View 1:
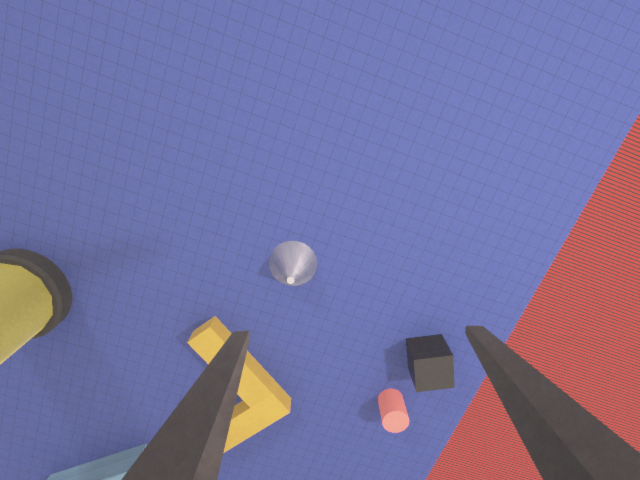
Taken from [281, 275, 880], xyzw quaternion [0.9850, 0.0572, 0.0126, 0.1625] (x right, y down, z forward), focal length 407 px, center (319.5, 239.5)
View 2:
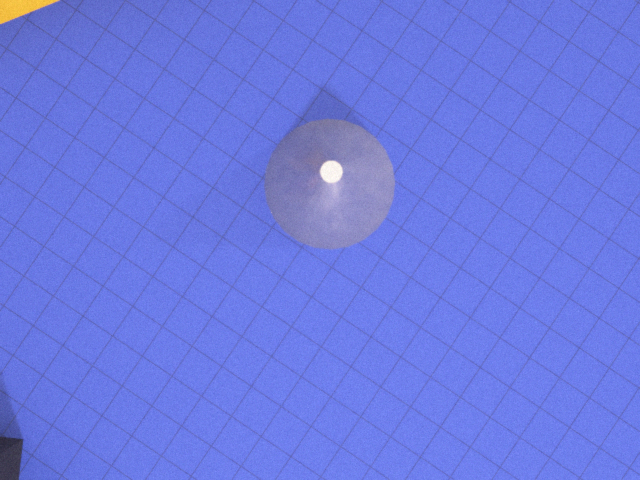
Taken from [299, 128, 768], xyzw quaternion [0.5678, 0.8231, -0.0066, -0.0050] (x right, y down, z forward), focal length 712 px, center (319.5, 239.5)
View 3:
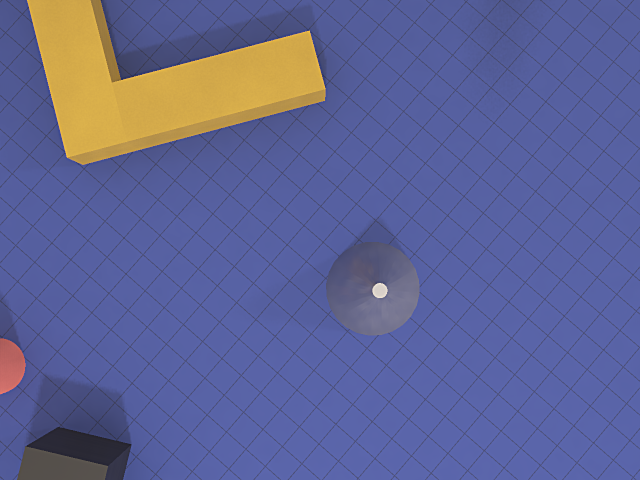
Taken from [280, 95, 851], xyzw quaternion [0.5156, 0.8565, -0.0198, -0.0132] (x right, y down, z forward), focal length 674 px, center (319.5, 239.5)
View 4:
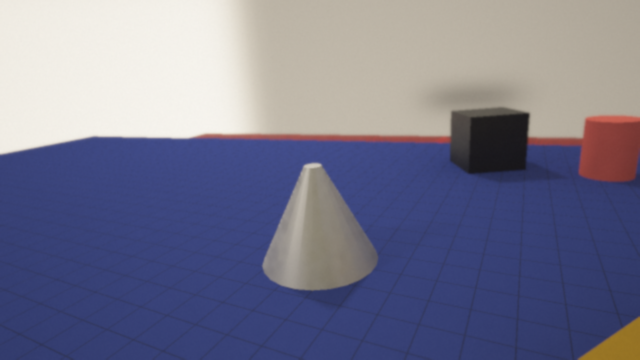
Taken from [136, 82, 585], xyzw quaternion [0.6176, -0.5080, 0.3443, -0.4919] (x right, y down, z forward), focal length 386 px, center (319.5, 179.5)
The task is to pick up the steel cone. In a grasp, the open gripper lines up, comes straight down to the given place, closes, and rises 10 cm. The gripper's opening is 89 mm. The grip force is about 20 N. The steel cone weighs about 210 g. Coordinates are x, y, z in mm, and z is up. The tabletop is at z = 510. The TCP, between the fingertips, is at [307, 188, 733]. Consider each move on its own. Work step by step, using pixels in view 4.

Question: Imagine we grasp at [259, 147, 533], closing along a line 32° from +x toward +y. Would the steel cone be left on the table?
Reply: Open fingertips: [232, 188] and [263, 275]
Their height above the table: 23 mm
Way in: clear.
Between the pads: nothing. They close 15 mm to the side of it.
Answer: Yes

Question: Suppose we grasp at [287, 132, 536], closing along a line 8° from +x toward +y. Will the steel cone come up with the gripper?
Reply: Open fingertips: [281, 231] and [315, 163]
Their height above the table: 26 mm
Way in: clear.
The fingers overlap it by 9 mm from their tips.
They meet a corner or a slope.
That's too steep for friction to hold.
Answer: No.
